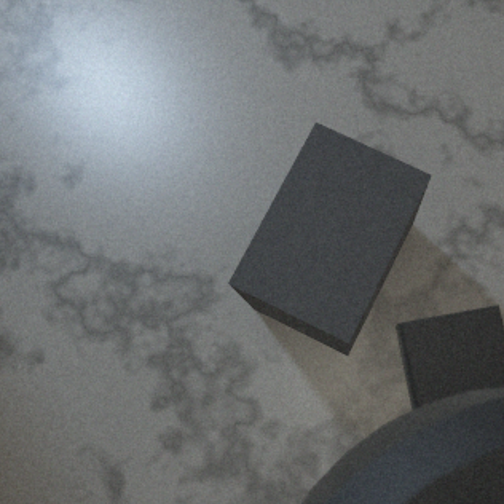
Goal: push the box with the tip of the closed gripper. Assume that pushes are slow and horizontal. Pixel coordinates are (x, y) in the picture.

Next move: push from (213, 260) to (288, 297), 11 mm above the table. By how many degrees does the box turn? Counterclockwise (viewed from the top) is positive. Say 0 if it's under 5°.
30
